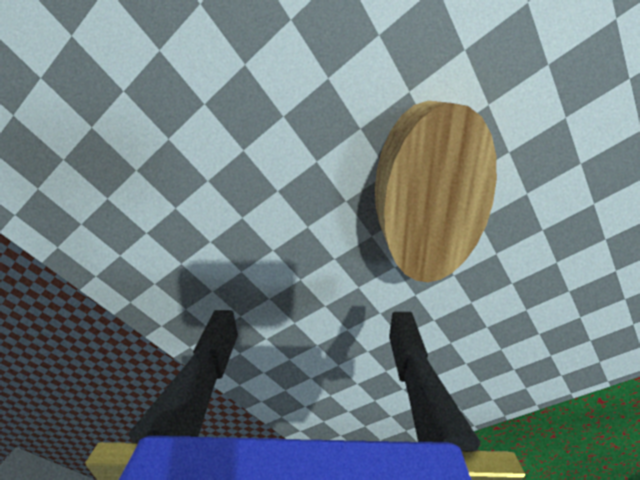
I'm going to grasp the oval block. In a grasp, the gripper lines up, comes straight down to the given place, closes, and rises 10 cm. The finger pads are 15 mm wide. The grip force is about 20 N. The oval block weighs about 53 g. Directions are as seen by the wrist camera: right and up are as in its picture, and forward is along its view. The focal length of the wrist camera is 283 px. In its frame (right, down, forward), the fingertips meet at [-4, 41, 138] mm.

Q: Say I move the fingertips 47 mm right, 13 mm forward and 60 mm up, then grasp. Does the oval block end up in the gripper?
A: Yes.

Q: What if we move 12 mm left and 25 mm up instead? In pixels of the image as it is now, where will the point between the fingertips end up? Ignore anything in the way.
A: [288, 272]

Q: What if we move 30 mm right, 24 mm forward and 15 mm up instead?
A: [365, 285]

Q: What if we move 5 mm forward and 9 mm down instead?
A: [312, 339]

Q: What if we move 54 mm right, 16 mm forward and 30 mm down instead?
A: [412, 371]

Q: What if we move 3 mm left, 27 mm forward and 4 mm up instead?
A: [309, 303]

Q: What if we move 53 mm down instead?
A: [312, 433]

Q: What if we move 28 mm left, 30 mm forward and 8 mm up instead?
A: [266, 295]
